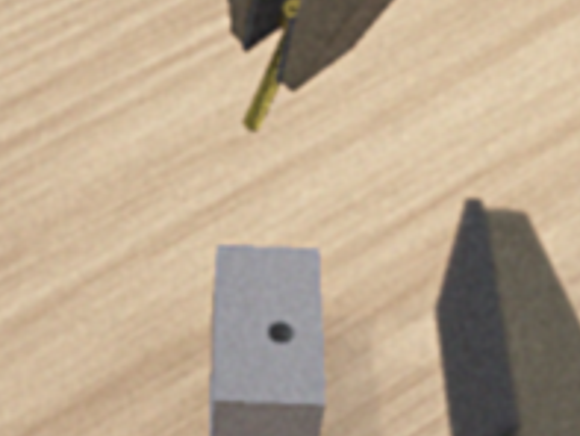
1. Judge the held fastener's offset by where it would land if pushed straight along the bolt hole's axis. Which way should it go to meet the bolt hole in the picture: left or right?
Right
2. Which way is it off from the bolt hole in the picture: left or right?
Left
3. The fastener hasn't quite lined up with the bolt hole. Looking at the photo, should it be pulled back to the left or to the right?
It should be pulled back to the right.
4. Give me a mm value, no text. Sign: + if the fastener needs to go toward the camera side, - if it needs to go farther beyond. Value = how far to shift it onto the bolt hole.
19
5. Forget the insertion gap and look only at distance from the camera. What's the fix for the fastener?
Move it toward the camera.
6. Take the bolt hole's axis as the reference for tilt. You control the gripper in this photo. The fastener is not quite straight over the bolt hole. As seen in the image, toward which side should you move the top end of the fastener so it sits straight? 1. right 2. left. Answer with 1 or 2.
2
